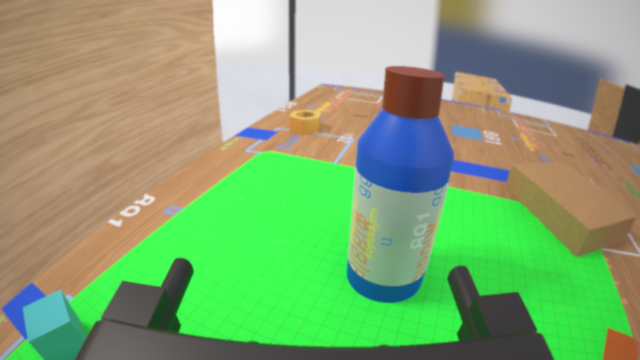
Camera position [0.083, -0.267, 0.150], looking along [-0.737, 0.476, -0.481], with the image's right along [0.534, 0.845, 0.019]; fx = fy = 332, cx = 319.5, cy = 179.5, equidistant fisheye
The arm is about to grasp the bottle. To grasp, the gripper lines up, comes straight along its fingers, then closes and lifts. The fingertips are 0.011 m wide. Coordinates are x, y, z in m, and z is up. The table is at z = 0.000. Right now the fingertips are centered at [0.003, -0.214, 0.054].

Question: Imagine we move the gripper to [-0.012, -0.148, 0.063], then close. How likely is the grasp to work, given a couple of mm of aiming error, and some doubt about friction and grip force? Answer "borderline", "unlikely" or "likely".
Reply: borderline
